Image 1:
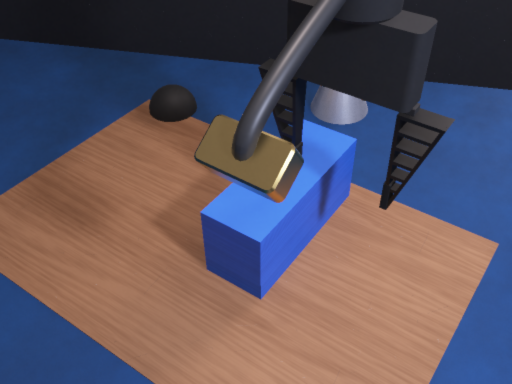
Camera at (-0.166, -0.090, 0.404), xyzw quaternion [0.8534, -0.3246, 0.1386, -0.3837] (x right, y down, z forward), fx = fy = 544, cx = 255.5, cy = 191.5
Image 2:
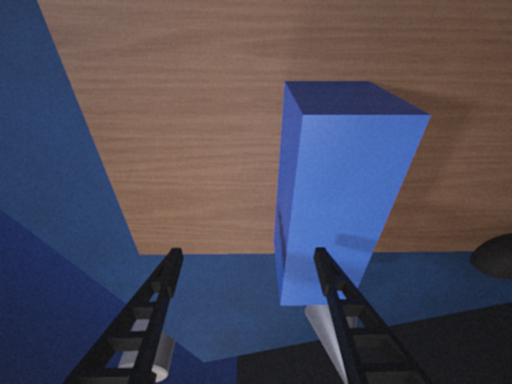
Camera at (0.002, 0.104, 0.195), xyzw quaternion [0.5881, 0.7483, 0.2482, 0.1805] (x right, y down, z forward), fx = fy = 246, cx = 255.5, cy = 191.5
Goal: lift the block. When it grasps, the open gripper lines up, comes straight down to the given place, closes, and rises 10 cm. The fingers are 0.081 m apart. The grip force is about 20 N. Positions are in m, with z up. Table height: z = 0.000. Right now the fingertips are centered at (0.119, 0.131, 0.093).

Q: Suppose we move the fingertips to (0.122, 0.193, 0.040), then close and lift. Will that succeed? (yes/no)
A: yes

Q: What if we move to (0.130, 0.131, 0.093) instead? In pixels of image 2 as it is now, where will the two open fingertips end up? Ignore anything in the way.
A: (181, 264) and (307, 263)

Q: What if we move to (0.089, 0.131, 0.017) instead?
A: (206, 154) and (307, 154)

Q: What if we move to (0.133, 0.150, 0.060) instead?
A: (215, 235) and (320, 234)

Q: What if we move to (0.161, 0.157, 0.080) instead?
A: (217, 280) and (321, 279)

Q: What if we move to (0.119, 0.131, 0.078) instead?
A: (188, 234) and (309, 234)

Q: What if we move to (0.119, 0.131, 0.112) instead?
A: (175, 280) and (321, 278)

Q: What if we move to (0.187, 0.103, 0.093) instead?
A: (137, 307) and (245, 305)

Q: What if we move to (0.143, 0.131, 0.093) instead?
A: (180, 277) and (300, 276)
